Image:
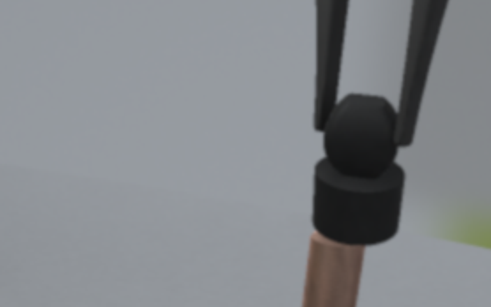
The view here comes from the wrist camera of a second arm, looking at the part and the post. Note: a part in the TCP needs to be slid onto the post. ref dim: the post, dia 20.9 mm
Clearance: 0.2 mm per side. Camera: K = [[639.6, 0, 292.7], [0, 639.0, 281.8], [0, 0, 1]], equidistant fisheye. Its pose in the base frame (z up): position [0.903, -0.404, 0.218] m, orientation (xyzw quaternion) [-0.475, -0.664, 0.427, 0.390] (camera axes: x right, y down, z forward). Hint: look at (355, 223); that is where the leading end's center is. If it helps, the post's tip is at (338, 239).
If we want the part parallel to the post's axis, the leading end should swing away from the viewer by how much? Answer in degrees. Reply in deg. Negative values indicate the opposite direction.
-16.9
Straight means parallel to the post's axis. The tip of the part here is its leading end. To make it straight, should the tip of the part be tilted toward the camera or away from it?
The tip should be tilted 16.9° toward the camera.
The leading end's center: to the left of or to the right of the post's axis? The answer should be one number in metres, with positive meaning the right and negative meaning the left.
0.005
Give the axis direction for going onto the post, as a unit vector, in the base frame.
[0.00, 0.00, -1.00]
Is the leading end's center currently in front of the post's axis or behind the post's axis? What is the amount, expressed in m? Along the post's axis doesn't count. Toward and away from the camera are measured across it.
Hard to tell from this view: probably between 0.003 m in front and 0.008 m behind. A closer look or another angle would help.
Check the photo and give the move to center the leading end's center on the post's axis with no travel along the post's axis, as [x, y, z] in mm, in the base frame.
[1.7, -5.3, 0.0]
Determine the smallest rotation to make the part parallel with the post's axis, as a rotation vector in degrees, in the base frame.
[-1, -17, 0]
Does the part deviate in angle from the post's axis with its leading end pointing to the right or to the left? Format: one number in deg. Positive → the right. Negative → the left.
2.9
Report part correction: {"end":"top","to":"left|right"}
{"end":"top","to":"right"}
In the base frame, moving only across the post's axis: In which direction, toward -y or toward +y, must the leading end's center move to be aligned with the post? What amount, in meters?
0.005 m -y
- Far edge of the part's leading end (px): (357, 202)
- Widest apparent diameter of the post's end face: 56 px
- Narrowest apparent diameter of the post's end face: 15 px
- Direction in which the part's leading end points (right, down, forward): [-0.02, 0.81, 0.59]
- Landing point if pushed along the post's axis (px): (352, 240)
